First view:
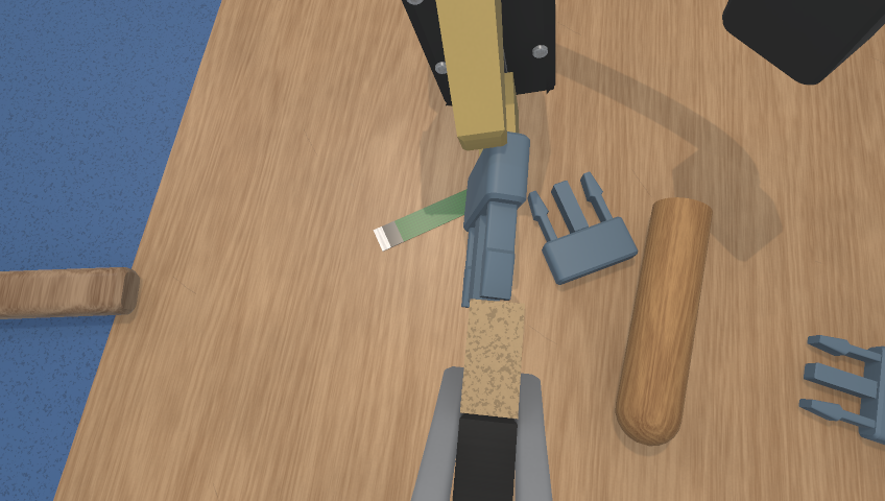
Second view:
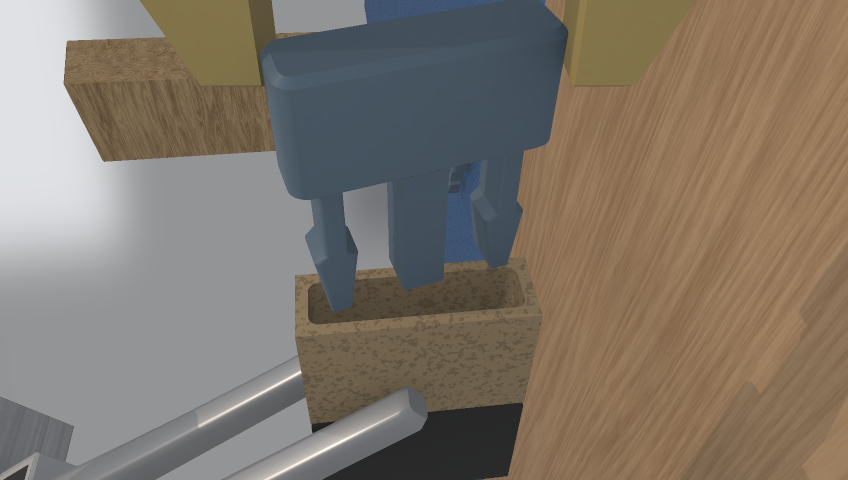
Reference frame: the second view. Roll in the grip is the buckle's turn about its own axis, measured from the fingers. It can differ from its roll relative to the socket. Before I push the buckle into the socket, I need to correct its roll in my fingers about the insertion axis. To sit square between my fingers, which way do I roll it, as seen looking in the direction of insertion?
Clockwise
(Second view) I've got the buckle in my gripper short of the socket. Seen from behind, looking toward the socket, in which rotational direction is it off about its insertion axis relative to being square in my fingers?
Counter-clockwise
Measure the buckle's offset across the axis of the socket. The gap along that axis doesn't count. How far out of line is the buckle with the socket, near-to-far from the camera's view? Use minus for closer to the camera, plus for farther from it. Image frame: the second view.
+4 mm
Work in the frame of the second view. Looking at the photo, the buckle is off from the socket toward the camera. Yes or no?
No
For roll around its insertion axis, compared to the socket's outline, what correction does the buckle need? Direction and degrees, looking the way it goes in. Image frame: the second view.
Clockwise 13°
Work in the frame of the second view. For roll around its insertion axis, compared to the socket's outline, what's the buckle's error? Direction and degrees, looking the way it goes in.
Counterclockwise 13°
